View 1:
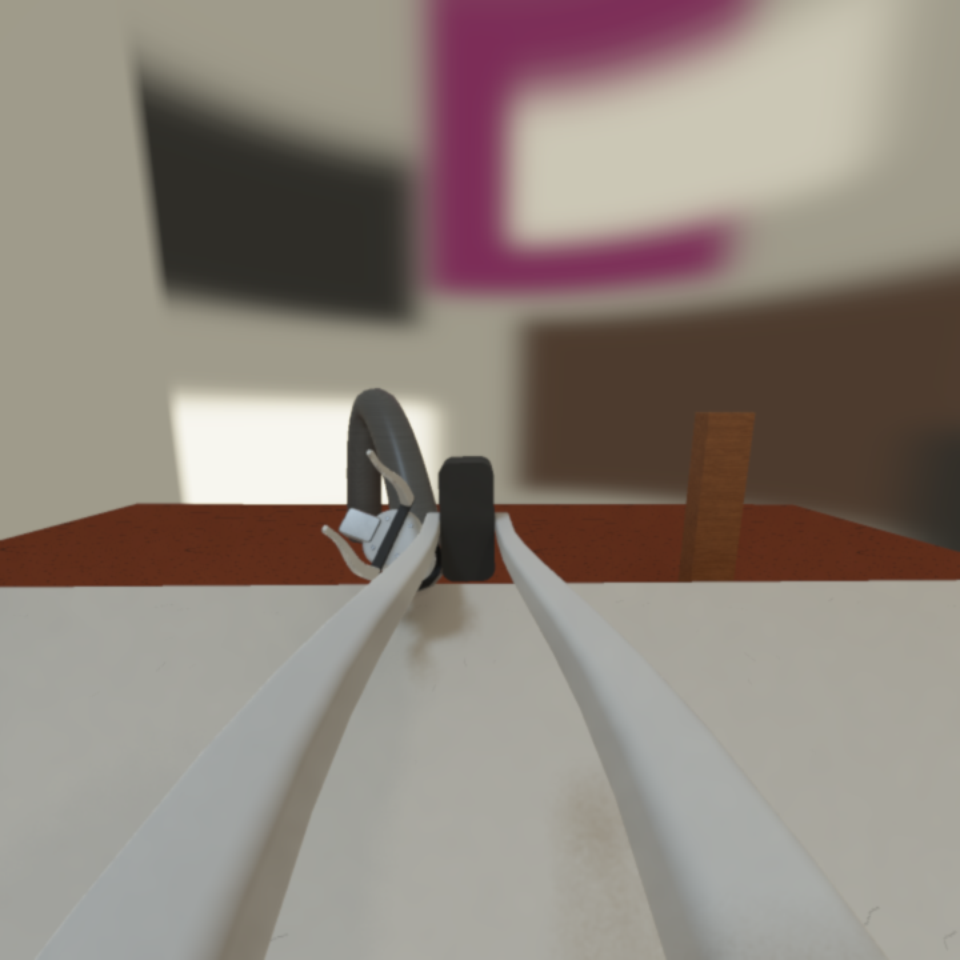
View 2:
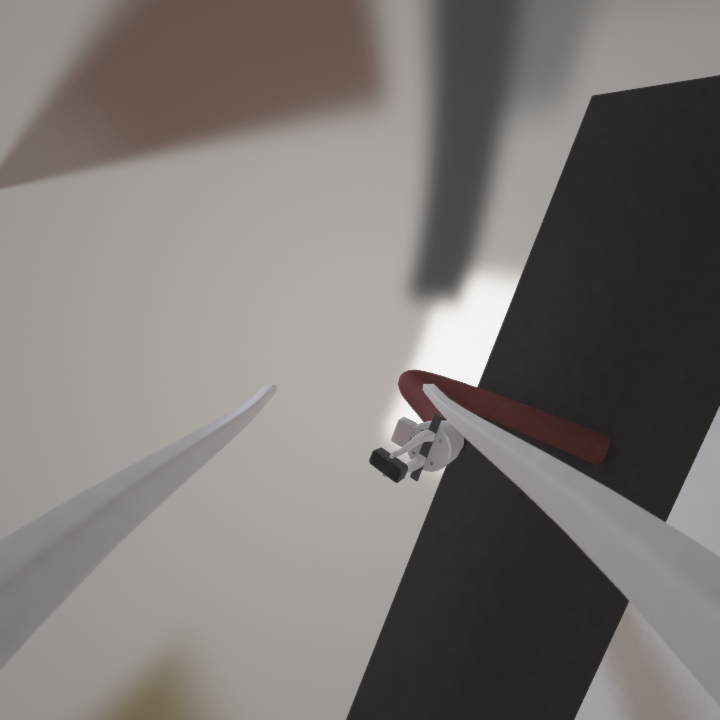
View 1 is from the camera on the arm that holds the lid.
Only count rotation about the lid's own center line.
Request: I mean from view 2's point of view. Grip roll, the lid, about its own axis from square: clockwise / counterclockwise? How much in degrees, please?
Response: clockwise, 1.6°
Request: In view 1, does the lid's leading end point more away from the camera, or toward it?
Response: away
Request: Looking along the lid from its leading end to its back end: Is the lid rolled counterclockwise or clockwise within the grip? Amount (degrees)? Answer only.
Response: clockwise, 1.6°
